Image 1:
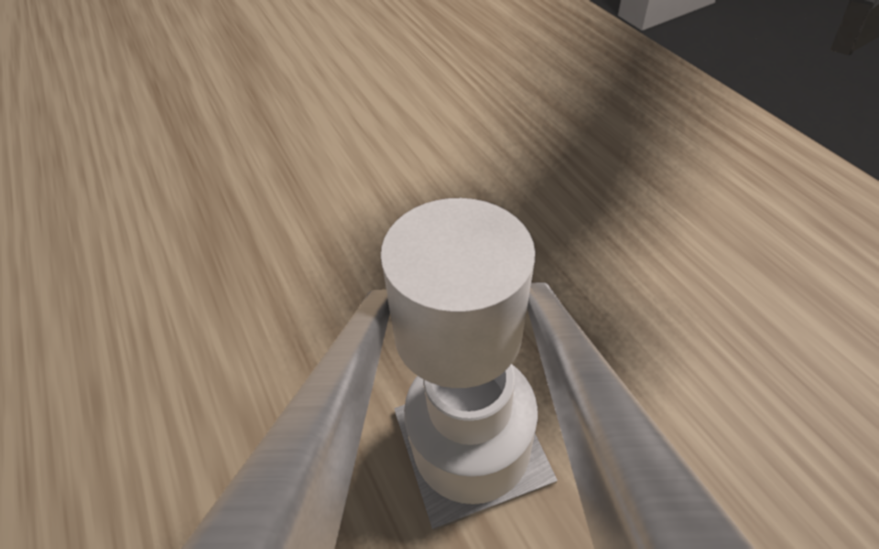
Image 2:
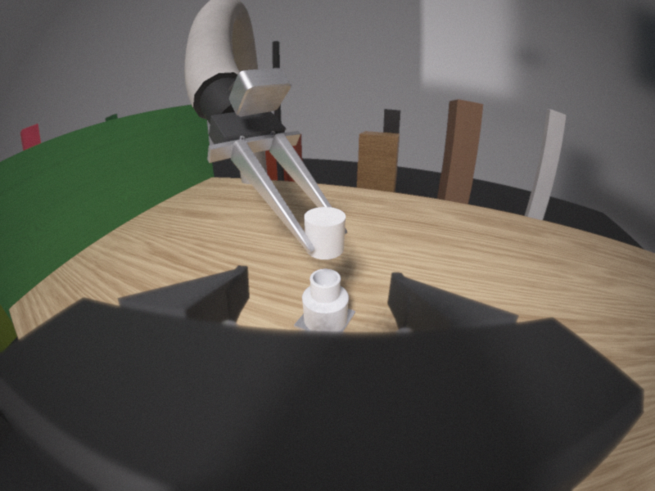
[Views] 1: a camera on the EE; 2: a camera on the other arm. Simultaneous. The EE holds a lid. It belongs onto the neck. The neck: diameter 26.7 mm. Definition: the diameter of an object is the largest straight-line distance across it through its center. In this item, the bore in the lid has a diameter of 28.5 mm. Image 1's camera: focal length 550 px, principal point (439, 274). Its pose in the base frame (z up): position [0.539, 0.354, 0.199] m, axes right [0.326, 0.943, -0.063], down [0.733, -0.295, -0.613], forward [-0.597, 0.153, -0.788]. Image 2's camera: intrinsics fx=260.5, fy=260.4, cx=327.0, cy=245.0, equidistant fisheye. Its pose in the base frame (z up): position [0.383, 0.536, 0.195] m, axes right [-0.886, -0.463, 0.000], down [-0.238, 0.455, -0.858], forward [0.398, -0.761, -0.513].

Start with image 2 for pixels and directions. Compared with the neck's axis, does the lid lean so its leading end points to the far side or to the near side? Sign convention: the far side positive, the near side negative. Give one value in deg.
3

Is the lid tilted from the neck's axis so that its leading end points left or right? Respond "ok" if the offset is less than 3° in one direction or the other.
ok

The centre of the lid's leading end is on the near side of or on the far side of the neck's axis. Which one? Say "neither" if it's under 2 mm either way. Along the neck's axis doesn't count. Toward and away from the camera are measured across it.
far side

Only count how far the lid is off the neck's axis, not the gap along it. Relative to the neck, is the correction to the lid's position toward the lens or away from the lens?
Toward the lens
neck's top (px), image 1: (468, 376)
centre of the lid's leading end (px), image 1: (457, 331)
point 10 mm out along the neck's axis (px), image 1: (467, 359)
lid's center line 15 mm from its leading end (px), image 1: (457, 294)
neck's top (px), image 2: (325, 277)
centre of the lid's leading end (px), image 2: (325, 248)
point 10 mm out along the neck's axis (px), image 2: (325, 268)
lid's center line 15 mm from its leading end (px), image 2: (324, 232)
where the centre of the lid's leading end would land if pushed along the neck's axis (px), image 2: (325, 275)
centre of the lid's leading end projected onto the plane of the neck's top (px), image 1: (461, 383)
